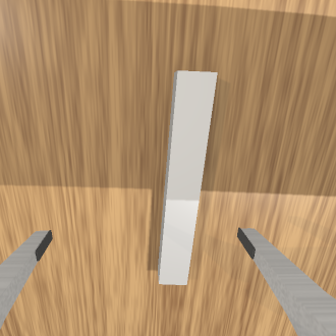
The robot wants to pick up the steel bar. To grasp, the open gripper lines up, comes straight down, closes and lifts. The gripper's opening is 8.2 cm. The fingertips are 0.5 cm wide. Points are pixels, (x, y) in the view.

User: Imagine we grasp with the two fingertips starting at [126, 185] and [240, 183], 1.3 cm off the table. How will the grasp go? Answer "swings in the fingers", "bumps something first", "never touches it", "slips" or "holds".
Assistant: holds
